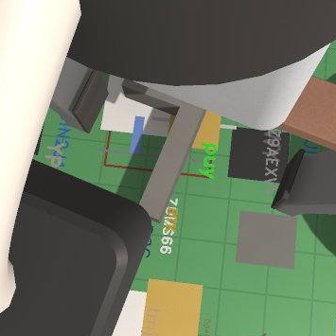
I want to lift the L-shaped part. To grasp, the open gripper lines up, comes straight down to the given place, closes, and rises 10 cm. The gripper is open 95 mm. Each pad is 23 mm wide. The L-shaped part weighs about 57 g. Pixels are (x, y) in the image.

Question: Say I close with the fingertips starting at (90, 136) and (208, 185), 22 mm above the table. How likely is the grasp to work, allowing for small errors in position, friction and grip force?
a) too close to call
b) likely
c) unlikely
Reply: a
